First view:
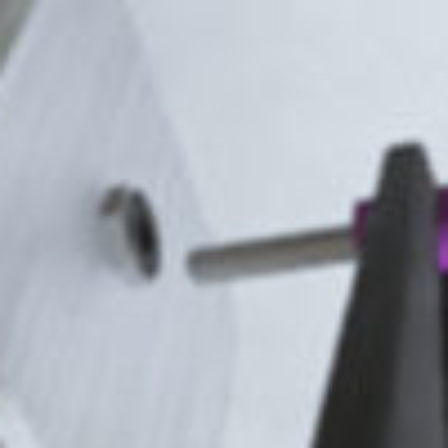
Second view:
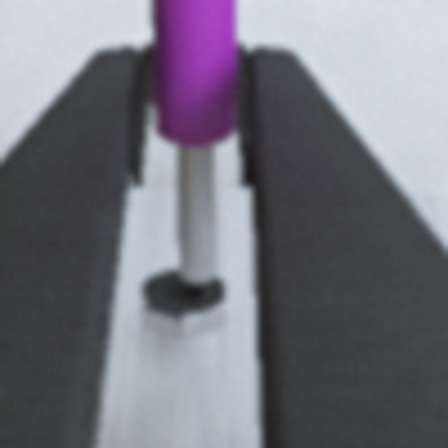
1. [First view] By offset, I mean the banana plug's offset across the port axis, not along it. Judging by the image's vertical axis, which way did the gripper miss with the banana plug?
Down

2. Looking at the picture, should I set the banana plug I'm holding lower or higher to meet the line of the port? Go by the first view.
higher

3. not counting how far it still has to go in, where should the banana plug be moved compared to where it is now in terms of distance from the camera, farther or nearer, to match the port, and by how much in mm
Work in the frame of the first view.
farther, 3 mm
